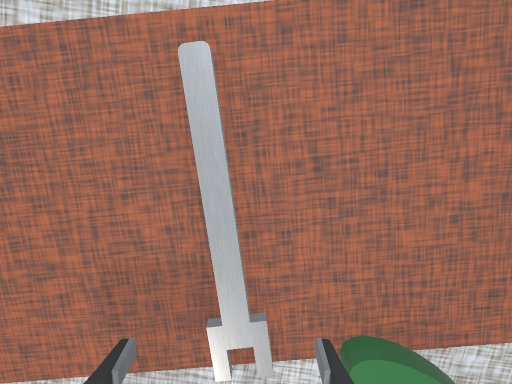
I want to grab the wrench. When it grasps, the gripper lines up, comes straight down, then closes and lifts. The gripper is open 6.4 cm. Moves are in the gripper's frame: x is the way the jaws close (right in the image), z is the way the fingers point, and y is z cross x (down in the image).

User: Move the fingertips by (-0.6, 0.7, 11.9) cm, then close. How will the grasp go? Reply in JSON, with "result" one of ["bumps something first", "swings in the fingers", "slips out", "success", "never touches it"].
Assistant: {"result": "success"}

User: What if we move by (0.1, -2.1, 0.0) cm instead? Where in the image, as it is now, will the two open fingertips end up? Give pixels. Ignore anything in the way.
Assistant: (135, 291) and (320, 291)

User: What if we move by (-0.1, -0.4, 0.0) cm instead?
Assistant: (131, 335) and (311, 335)

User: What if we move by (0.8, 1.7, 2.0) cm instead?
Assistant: (172, 350) and (324, 351)

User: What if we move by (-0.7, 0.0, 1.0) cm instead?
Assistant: (125, 329) and (292, 329)
